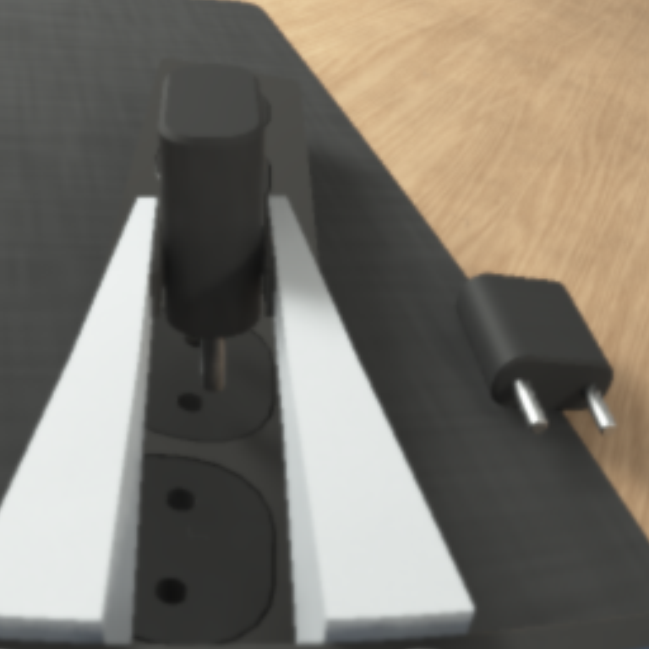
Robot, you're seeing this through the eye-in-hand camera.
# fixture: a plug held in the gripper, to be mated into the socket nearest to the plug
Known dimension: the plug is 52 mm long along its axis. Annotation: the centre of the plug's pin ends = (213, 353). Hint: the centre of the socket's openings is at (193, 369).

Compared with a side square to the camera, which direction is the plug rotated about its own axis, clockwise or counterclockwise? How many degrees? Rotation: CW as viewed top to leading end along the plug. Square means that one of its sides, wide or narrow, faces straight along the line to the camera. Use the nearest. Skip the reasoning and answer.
0°
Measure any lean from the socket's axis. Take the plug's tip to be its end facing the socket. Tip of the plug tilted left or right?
Right
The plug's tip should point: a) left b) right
a
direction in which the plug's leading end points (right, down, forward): [0.02, 0.87, 0.49]
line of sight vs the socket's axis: 51°
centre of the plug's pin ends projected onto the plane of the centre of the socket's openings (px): (209, 372)
